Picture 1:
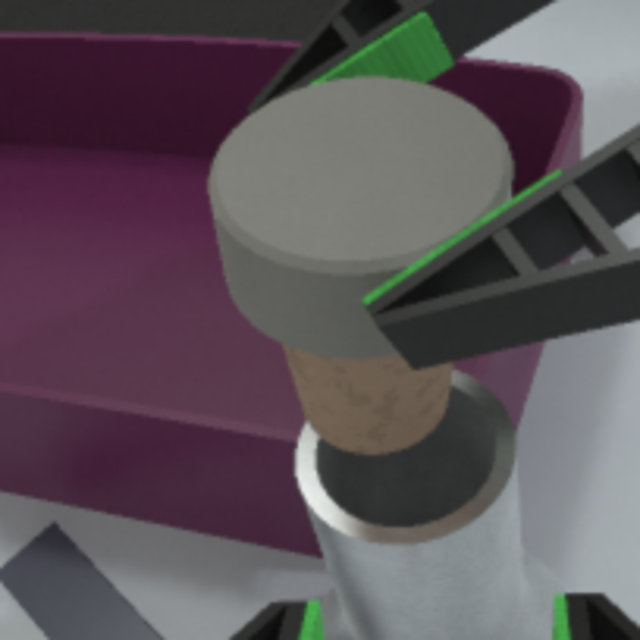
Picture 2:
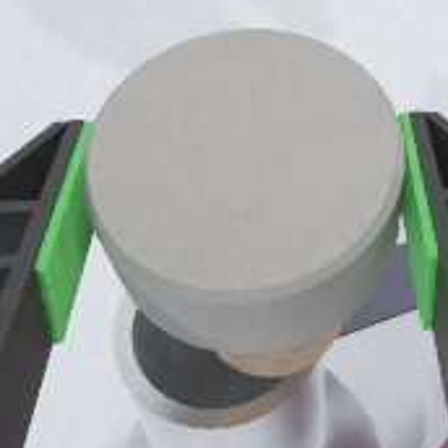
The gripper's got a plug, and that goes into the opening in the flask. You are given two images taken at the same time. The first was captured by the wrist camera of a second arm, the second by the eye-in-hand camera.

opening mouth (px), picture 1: [405, 449]
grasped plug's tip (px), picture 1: [375, 394]
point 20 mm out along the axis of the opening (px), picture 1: [388, 359]
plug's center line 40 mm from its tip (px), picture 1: [361, 183]
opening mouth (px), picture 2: [219, 324]
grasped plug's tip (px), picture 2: [273, 307]
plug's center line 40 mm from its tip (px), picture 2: [245, 164]
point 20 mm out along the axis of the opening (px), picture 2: [205, 257]
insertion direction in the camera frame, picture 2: [-0.01, 0.62, 0.78]
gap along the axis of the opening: 3.8 mm
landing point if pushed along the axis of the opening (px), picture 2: [274, 318]
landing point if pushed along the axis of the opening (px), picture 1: [378, 410]
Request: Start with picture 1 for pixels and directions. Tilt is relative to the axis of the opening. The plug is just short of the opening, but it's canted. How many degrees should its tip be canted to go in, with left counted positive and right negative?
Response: -4.6°
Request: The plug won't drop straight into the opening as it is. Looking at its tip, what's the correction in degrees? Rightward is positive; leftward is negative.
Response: +4.6°
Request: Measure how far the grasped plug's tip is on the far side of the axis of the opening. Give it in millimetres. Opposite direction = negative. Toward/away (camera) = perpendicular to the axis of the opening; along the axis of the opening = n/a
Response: +7.8
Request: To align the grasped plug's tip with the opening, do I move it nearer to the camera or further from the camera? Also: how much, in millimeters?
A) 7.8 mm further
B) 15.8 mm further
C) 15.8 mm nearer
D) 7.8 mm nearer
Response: D
